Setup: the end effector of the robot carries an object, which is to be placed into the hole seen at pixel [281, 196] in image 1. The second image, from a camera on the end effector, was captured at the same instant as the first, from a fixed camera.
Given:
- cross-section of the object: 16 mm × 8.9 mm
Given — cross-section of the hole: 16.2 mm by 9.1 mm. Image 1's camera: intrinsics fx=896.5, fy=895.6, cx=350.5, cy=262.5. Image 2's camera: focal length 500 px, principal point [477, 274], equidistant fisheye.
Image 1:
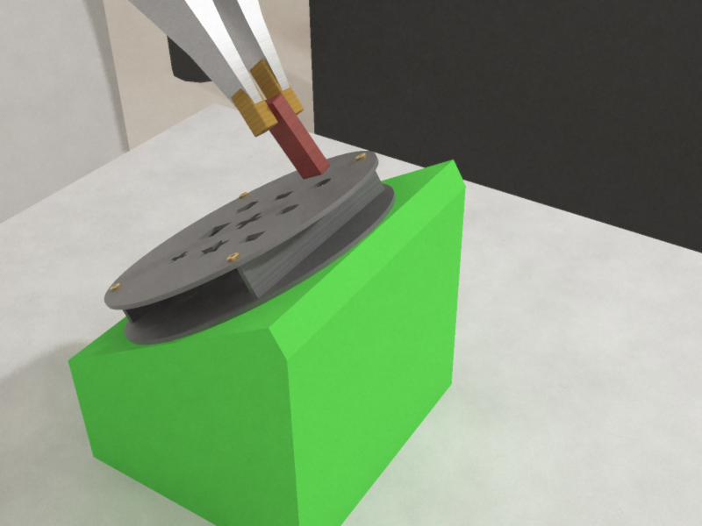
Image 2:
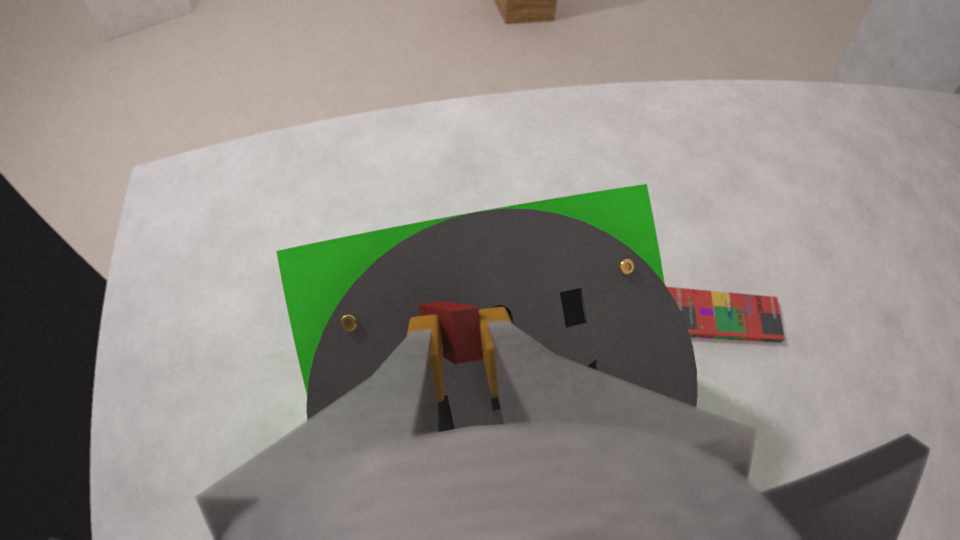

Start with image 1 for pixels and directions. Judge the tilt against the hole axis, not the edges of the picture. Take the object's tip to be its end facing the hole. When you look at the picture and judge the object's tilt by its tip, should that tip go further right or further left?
The tip should go further left.
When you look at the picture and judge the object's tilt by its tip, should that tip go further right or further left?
The tip should go further left.
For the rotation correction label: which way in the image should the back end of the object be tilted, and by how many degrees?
Right, 7°
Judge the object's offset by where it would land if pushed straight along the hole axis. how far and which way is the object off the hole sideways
24.4 mm right
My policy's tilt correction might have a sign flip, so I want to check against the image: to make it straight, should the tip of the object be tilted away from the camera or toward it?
The tip should be tilted toward the camera.
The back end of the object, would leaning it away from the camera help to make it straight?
Yes
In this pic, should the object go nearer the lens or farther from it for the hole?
Farther
